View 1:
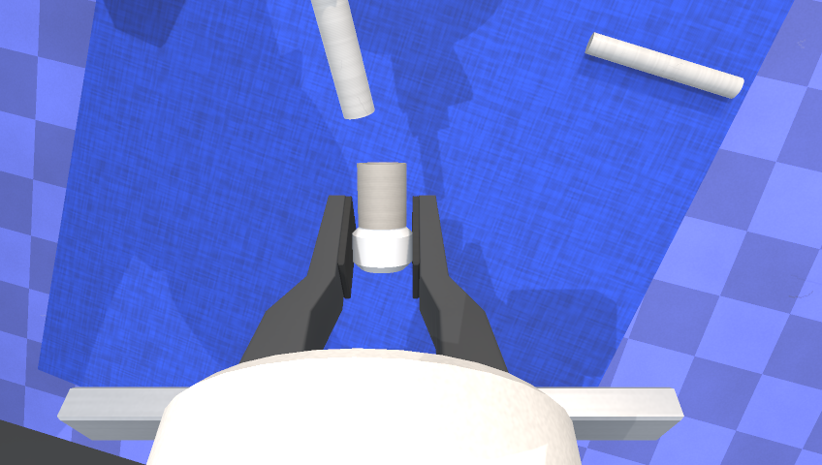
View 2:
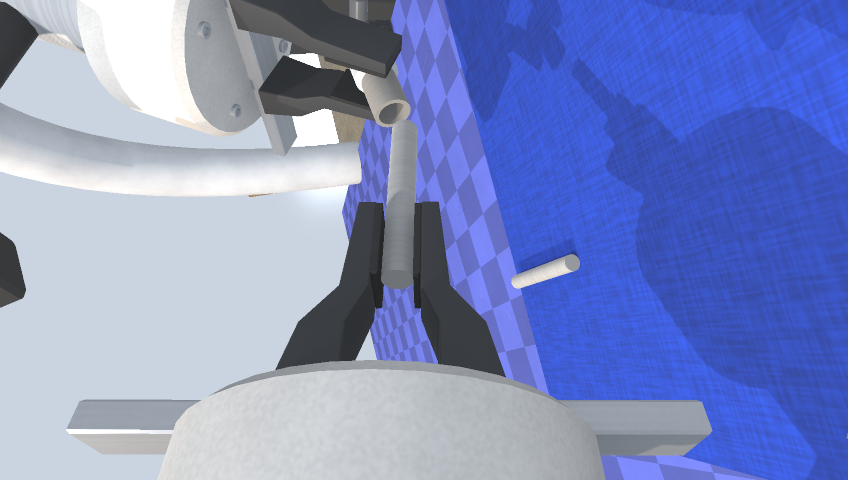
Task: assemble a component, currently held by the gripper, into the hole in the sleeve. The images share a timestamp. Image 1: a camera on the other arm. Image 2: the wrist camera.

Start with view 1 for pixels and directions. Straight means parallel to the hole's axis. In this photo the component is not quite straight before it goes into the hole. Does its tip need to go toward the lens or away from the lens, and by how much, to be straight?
Toward the lens, 20°
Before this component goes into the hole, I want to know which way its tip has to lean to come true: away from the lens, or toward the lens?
Toward the lens
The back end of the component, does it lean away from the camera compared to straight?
No
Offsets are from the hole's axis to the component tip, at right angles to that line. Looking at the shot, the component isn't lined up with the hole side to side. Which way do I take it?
Right
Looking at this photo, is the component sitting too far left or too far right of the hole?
It's sitting too far left.
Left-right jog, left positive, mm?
-5.2 mm
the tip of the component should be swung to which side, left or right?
left
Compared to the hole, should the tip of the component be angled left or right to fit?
Left.
